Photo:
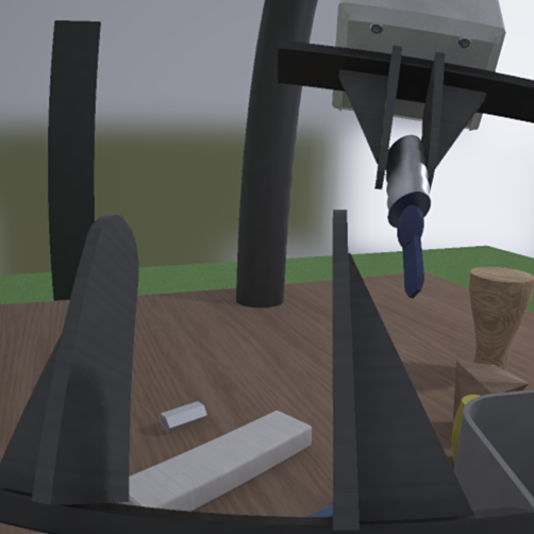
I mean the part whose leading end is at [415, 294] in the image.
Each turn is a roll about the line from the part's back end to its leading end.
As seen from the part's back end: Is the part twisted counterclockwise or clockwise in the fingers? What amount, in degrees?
counterclockwise, 19°
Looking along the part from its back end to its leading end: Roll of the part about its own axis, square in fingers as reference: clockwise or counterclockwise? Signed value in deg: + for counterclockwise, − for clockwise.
19
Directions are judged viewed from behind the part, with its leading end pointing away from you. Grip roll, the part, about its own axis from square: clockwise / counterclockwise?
counterclockwise
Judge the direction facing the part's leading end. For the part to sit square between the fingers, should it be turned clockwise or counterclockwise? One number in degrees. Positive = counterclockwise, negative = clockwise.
19
